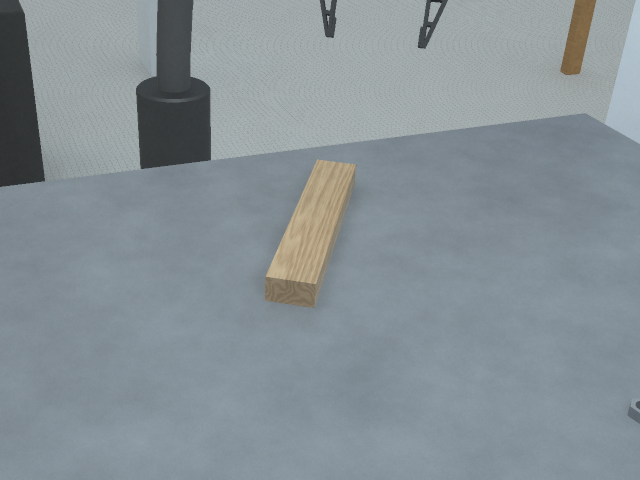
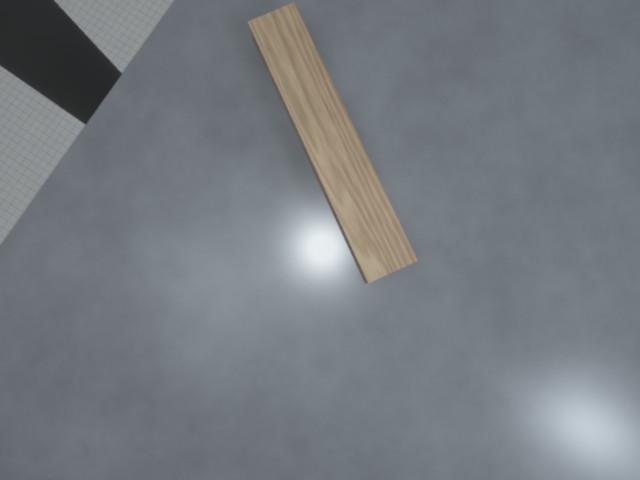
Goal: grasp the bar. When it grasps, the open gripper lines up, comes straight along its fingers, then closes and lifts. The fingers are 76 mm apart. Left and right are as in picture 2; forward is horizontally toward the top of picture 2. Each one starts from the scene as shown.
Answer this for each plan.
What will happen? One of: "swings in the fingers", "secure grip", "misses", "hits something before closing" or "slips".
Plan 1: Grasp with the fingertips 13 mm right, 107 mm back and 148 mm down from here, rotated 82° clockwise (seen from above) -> hits something before closing
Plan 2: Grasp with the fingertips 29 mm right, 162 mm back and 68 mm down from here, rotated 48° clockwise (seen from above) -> misses
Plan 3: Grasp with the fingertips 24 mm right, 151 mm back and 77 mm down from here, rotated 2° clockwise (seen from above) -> misses
